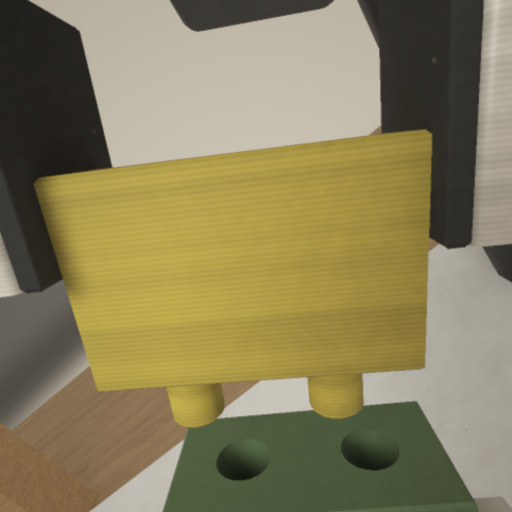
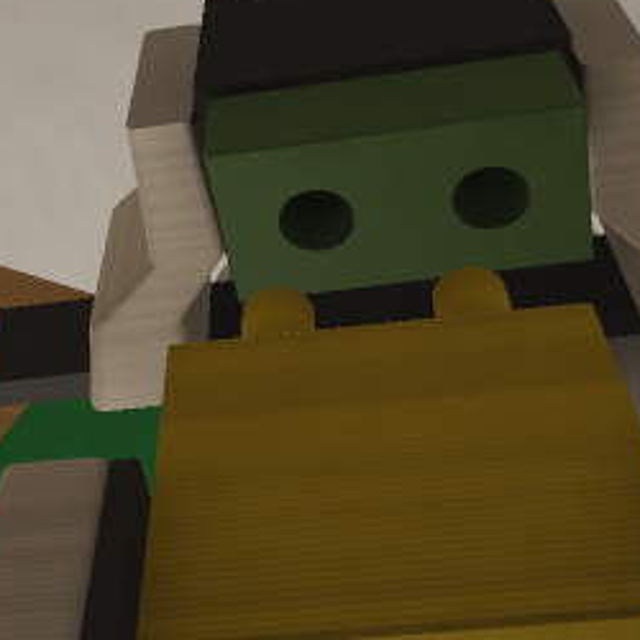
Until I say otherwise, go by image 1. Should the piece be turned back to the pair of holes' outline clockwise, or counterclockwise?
counterclockwise
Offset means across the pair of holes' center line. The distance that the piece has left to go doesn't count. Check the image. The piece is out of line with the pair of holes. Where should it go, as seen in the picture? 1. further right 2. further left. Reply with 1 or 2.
1
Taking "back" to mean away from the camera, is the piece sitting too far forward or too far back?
too far forward
